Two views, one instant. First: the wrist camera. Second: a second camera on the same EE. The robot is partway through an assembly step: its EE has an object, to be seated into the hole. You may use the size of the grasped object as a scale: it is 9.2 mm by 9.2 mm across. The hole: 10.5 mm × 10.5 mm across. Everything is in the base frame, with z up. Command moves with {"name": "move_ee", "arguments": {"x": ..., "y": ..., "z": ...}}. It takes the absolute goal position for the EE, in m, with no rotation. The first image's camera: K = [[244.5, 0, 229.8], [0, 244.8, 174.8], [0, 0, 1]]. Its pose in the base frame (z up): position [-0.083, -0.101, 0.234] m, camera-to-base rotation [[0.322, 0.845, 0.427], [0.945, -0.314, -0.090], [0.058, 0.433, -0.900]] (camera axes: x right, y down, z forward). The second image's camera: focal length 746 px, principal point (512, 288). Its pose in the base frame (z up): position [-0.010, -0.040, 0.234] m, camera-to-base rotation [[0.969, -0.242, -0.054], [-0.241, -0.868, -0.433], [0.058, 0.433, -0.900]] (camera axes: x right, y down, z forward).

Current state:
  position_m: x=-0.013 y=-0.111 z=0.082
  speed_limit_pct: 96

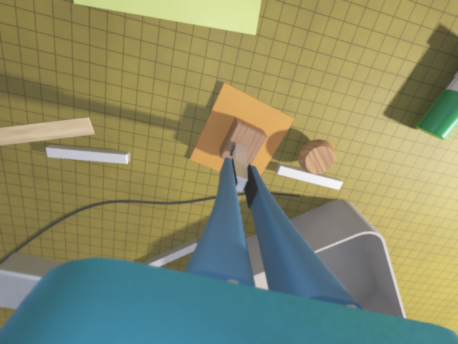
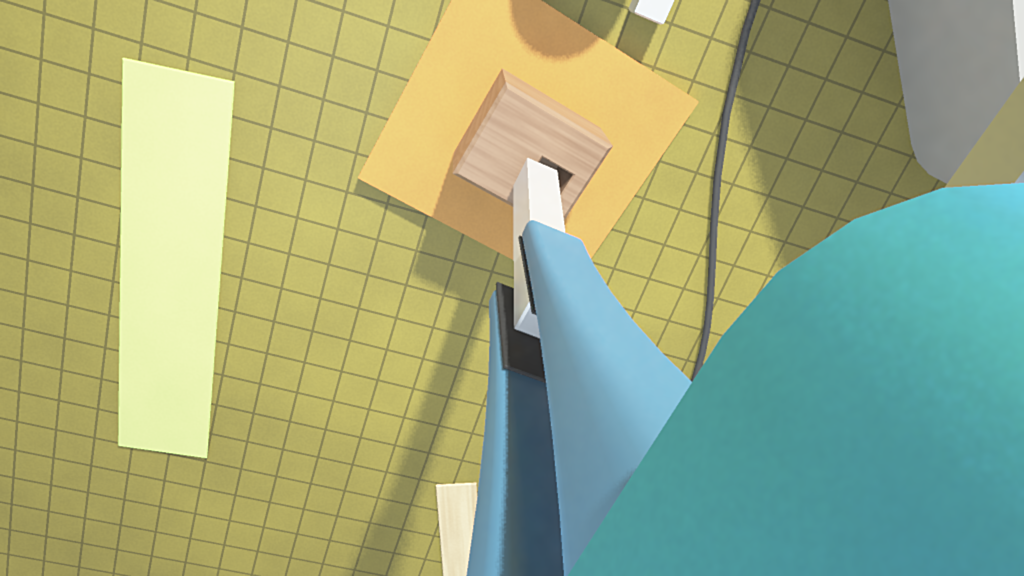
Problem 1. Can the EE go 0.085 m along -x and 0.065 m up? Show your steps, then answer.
Now at x=-0.013 y=-0.111 z=0.082
Move by x=-0.085 y=0.000 z=0.065
x: -0.013 - 0.085 = -0.098
y: -0.111 + 0.000 = -0.111
z: 0.082 + 0.065 = 0.147
Final answer: {"name": "move_ee", "arguments": {"x": -0.098, "y": -0.111, "z": 0.147}}
